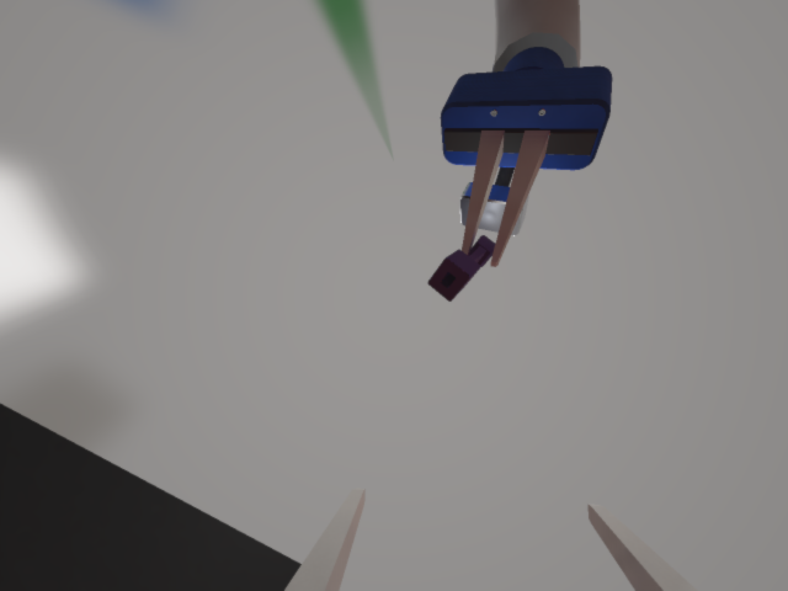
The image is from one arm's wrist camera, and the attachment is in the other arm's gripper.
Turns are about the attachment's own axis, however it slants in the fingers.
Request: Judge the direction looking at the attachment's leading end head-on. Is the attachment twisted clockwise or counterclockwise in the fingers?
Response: clockwise
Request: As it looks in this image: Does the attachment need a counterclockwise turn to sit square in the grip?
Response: yes
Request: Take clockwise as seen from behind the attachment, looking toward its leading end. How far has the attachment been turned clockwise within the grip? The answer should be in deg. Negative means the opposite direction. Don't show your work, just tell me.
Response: -29.2
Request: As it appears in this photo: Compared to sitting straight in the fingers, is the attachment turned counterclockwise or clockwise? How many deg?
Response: clockwise, 29.2°
